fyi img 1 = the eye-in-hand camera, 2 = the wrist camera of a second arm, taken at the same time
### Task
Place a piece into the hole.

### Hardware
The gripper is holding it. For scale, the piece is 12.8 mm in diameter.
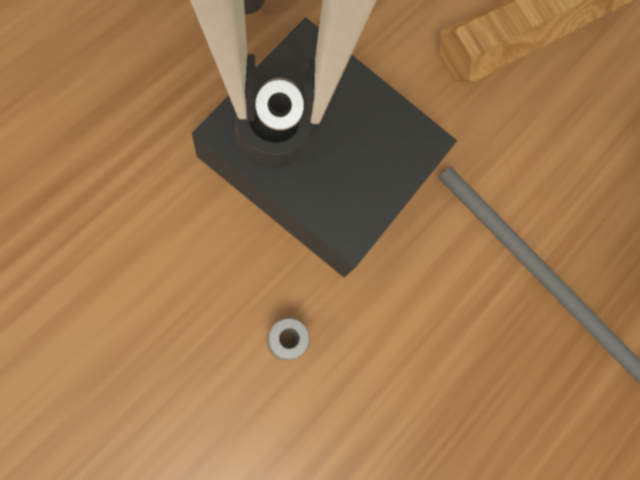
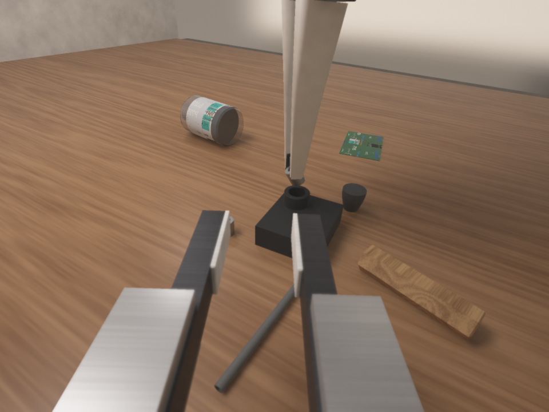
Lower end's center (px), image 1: (280, 101)
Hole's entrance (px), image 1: (274, 117)
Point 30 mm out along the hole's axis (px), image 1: (281, 66)
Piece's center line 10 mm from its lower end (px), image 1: (279, 103)
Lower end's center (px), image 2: (298, 181)
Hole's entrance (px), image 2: (297, 191)
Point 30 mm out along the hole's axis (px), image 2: (300, 161)
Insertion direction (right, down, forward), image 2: [-0.05, 0.81, 0.58]
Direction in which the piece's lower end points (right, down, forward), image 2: [0.46, 0.69, 0.56]
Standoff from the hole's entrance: 11.0 mm
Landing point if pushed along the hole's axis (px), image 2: (297, 192)
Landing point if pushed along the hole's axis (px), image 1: (277, 117)

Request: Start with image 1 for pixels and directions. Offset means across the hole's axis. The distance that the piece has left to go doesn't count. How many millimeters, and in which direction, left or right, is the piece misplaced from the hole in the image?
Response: 0.9 mm, right

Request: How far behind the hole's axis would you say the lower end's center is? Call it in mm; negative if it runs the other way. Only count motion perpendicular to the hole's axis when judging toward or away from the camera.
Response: 0.2

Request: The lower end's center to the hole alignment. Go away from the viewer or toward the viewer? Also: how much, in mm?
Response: 0.2 mm toward

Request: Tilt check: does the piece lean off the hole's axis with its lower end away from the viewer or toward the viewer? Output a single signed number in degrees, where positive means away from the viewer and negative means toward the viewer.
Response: 30

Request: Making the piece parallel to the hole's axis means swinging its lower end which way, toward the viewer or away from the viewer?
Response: Toward
